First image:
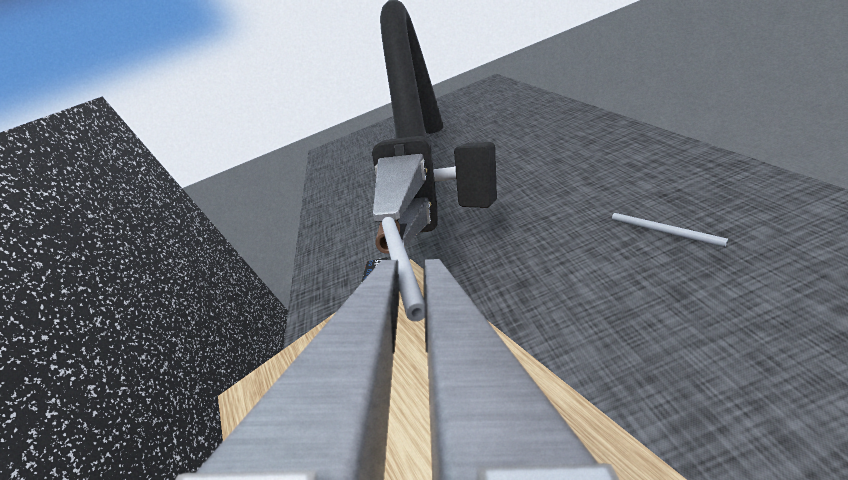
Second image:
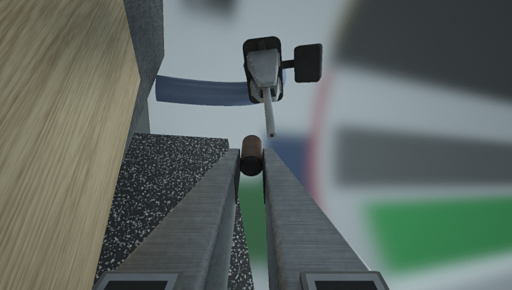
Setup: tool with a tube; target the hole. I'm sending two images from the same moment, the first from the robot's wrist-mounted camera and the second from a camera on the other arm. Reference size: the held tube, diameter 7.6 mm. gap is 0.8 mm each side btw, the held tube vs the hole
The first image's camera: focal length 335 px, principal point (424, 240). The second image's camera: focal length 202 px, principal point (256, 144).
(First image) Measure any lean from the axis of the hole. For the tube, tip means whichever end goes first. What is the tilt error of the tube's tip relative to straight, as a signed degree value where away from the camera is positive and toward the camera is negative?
+2°
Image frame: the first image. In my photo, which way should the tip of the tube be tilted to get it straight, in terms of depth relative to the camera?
Toward the camera
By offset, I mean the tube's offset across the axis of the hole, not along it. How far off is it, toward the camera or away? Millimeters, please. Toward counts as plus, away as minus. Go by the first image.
+15.5 mm
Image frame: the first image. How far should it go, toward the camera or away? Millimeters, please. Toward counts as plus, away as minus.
-15.5 mm
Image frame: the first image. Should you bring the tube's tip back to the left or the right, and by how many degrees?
The right, 9°
